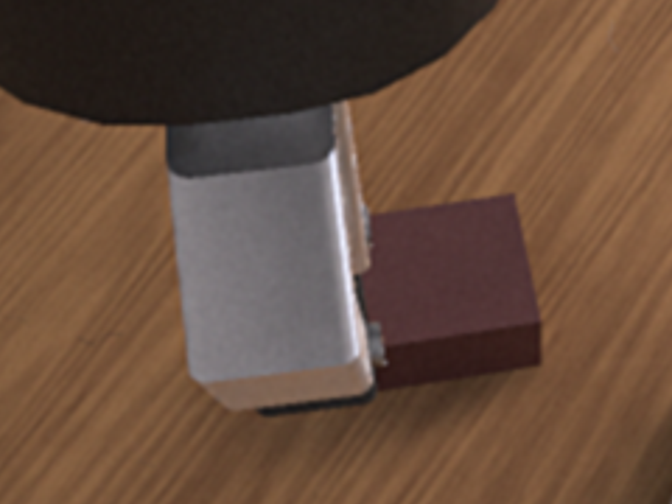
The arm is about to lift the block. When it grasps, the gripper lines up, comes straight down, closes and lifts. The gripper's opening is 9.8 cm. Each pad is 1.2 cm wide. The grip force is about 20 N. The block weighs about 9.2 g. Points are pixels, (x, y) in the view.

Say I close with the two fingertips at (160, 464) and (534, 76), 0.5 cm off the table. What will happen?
It slips out as the fingers close.
